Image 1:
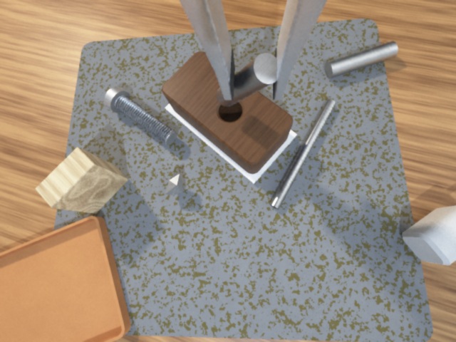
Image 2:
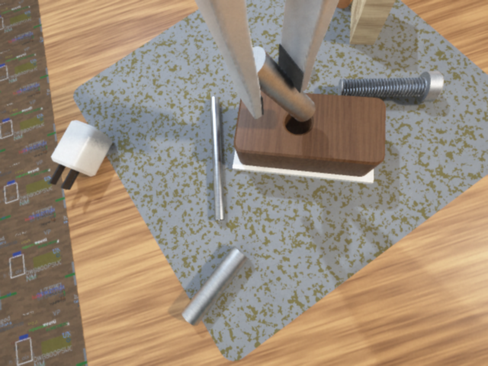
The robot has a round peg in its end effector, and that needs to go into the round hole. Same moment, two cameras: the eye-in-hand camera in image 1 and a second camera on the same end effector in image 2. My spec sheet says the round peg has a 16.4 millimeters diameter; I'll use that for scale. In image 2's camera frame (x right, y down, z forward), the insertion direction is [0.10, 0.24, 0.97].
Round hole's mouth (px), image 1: x=230, y=109
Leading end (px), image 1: x=226, y=96
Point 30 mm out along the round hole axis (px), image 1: x=226, y=90
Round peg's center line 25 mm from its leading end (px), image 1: x=238, y=87
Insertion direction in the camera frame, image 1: [0.10, 0.24, 0.97]
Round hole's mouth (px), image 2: x=298, y=121
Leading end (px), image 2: x=304, y=110
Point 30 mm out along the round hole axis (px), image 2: x=302, y=100
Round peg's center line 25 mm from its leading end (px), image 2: x=287, y=95
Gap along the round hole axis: 19 mm
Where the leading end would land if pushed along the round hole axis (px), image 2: x=301, y=122
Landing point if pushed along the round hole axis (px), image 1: x=228, y=107

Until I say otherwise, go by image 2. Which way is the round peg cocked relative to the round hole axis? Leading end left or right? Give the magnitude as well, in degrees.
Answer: 29° right

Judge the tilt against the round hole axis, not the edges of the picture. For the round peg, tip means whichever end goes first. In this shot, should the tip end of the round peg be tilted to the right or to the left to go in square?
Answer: It should be tilted to the left.

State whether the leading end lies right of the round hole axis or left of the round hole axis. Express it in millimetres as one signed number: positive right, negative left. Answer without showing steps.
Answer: +3

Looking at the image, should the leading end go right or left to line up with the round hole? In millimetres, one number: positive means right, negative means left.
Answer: -3

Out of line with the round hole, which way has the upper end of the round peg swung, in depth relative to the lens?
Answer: Toward the lens

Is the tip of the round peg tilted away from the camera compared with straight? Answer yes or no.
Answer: yes

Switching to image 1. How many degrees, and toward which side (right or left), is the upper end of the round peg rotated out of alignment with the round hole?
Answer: 22° to the right

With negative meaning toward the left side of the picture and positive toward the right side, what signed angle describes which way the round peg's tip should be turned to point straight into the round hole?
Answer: +22°
